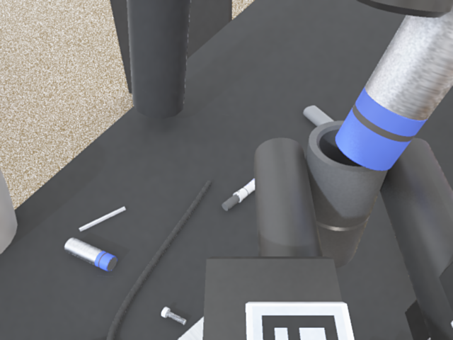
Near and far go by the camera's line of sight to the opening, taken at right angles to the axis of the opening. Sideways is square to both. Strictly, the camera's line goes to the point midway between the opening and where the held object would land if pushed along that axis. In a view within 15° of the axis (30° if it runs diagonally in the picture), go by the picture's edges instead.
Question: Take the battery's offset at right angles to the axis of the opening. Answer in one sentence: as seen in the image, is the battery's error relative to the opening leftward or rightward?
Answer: Its error is rightward.

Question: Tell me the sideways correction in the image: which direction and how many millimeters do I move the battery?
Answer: Left, 3.3 mm

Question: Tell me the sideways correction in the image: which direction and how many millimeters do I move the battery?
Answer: Left, 3.3 mm

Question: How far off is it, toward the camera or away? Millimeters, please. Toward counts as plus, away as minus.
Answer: +6.3 mm

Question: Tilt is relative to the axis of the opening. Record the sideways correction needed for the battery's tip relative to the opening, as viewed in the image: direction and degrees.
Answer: Right, 14.2°

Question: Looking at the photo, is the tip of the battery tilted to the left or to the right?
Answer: To the left.

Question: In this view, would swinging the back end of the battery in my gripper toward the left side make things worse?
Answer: No

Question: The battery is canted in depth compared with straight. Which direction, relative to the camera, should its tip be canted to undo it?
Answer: Away from the camera

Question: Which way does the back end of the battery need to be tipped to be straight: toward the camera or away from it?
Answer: The back end needs to be tipped toward the camera.

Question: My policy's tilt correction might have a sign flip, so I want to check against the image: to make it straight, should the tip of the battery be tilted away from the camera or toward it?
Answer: The tip should be tilted away from the camera.
